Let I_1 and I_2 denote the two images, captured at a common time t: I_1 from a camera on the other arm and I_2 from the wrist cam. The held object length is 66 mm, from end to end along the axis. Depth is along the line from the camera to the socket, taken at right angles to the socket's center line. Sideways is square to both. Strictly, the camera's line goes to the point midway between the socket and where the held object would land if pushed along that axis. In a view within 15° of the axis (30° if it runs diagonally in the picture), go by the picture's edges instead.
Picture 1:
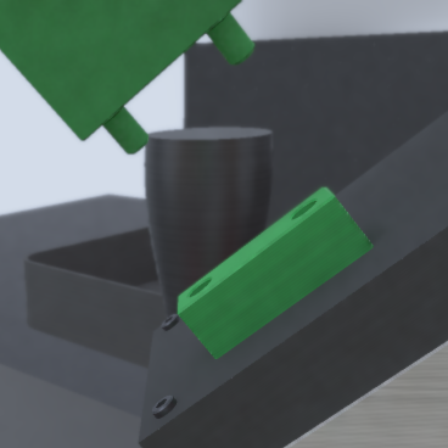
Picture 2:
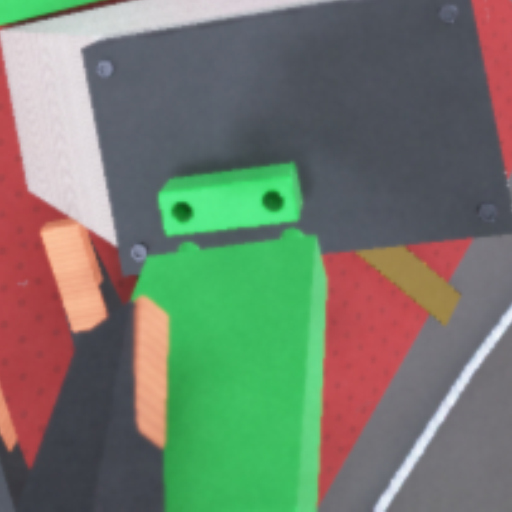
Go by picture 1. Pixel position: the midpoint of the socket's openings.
(250, 249)
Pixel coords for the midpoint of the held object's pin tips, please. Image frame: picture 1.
(191, 103)
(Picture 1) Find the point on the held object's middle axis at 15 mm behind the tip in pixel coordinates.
(128, 27)
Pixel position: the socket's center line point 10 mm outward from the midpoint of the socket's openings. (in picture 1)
(211, 201)
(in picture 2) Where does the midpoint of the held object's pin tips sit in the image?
(240, 244)
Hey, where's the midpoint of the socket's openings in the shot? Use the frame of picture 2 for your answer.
(226, 207)
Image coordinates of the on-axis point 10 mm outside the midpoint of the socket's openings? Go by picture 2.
(218, 223)
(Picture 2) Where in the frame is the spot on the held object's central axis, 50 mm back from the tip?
(197, 448)
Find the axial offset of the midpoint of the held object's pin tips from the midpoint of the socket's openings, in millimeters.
24.1 mm
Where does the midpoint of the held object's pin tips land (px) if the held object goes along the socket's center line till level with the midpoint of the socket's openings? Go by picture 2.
(257, 202)
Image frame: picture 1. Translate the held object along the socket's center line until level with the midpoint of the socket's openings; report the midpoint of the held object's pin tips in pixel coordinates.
(285, 222)
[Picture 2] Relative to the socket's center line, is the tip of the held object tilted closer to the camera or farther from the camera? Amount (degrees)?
Closer, 9°
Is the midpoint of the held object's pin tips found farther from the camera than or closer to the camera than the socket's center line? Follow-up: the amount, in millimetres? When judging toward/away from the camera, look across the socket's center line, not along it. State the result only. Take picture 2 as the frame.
Closer, 4.2 mm
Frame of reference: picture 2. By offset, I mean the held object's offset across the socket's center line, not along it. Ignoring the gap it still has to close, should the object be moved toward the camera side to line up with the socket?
No
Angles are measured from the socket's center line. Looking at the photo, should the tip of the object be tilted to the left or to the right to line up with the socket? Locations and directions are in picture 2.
To the right.
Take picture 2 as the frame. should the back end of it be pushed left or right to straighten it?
left
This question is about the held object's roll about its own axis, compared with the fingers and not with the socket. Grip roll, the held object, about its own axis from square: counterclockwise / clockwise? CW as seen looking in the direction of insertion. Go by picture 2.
Clockwise
